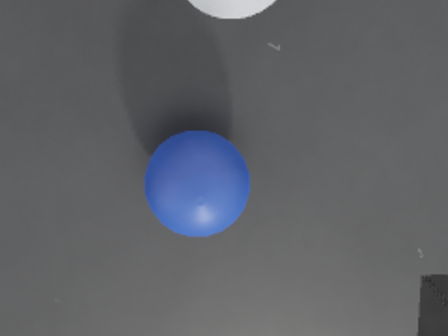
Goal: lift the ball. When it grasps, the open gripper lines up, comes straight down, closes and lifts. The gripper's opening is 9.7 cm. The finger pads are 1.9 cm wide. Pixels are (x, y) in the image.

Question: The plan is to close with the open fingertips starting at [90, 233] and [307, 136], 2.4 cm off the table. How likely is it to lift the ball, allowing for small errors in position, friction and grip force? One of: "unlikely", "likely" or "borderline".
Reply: likely
